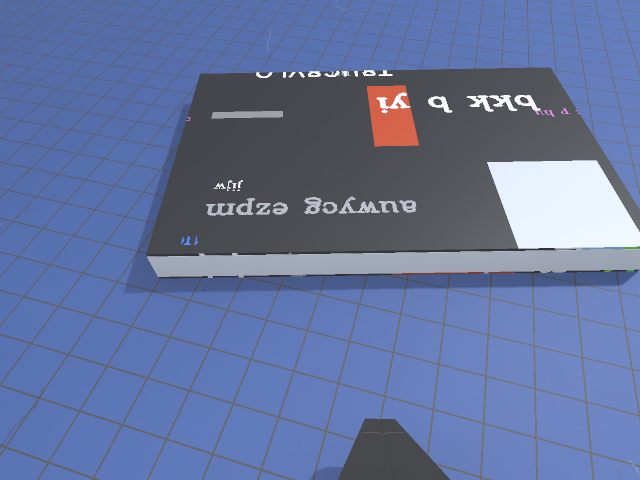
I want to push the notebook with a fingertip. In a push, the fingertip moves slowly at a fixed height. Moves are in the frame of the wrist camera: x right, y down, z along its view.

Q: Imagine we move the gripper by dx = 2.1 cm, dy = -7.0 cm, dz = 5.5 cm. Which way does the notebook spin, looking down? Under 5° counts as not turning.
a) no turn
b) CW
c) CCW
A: c
